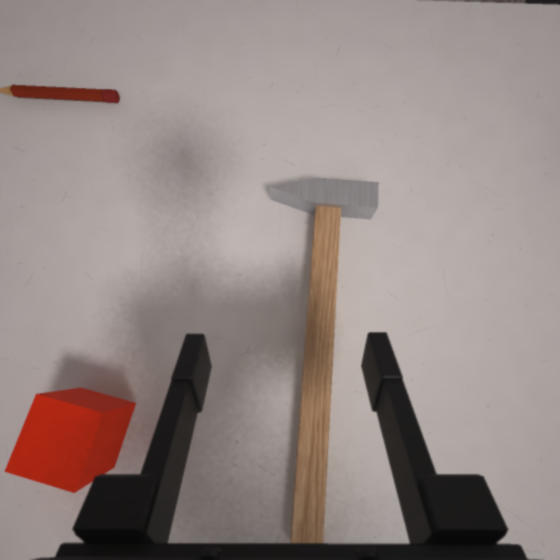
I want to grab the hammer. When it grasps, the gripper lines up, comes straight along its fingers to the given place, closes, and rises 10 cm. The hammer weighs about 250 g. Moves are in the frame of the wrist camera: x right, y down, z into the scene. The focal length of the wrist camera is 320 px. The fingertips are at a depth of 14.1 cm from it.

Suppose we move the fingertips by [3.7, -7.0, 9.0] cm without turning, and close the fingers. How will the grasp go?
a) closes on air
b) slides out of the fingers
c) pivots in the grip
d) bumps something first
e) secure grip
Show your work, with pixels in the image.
Open fingertips: [288, 226] and [382, 224]
Their height above the table: 2.2 cm
Way in: clear.
The fingers overlap it by 0.2 cm from their tips.
Width at the pads: 1.8 cm
Once gripped, the pads press on it about 5° from head-on.
Weight: about 250 g
Center of mass: [330, 221]
The pads can hold that.
Answer: e
